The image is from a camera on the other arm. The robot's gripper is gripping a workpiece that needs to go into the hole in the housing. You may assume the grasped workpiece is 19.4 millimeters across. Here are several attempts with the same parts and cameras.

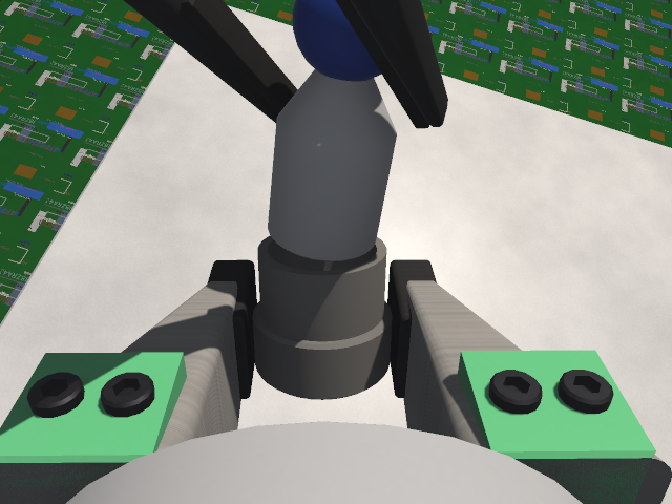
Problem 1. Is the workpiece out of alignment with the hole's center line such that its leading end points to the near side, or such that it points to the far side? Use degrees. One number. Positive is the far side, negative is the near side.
9

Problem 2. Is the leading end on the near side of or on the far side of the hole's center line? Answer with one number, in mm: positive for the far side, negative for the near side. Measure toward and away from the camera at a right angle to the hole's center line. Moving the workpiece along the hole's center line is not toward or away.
0.0

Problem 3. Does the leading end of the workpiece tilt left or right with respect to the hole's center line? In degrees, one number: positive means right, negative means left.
-7

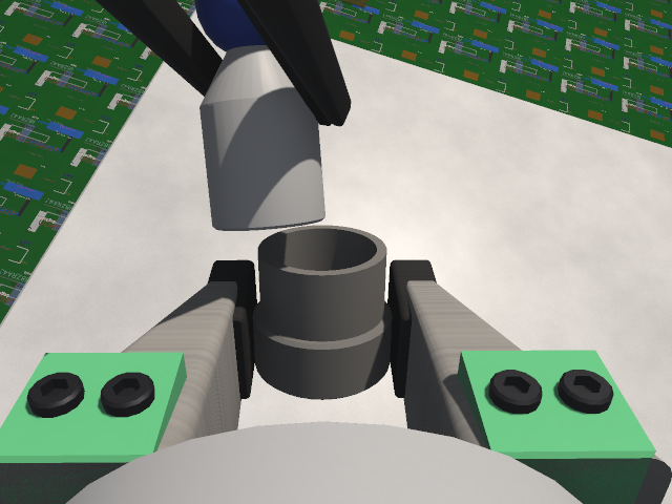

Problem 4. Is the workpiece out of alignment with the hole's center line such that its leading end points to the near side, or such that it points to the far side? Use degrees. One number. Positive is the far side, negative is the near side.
-15

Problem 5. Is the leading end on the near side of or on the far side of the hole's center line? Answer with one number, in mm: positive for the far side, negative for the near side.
-2.3

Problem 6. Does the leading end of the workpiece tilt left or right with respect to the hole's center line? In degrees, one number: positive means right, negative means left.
4

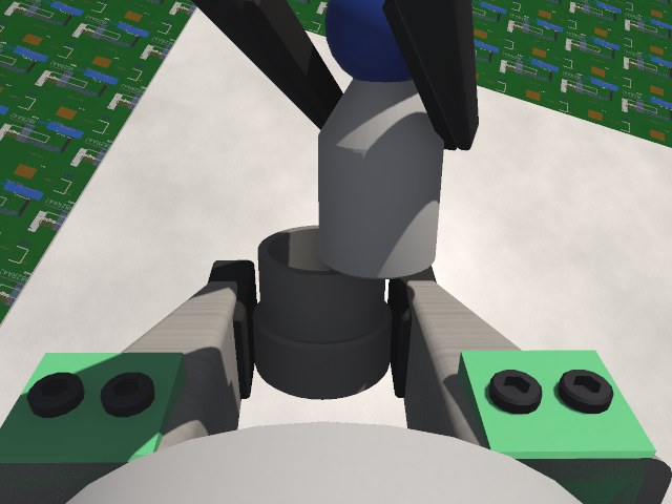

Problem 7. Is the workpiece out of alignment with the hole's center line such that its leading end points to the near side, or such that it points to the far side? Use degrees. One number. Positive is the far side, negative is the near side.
0

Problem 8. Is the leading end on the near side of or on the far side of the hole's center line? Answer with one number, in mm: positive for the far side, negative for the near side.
-7.4

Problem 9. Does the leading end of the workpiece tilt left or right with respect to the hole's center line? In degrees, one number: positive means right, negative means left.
0

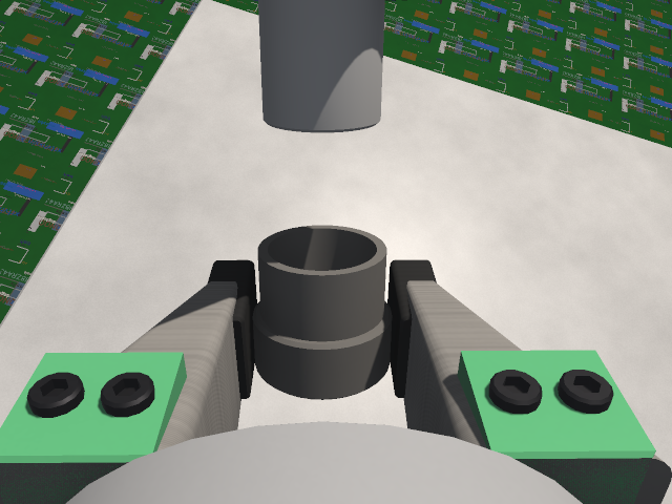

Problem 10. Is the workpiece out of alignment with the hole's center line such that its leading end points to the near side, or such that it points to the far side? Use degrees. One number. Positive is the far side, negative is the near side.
0

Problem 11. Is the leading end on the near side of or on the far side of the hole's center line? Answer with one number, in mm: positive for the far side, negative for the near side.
0.0

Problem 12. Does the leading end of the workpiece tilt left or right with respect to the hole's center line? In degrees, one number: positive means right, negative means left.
0

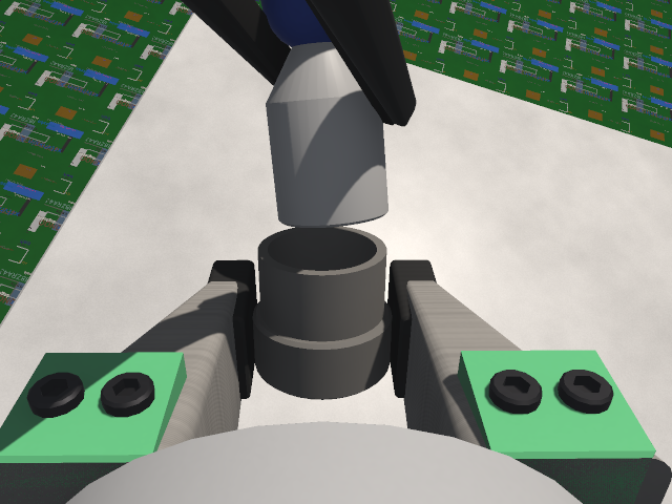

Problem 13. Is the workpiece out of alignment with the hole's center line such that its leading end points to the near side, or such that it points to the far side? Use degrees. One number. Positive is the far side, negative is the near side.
-9

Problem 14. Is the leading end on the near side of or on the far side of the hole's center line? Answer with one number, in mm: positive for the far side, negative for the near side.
-0.1

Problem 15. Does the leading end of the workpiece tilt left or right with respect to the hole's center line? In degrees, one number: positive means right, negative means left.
5
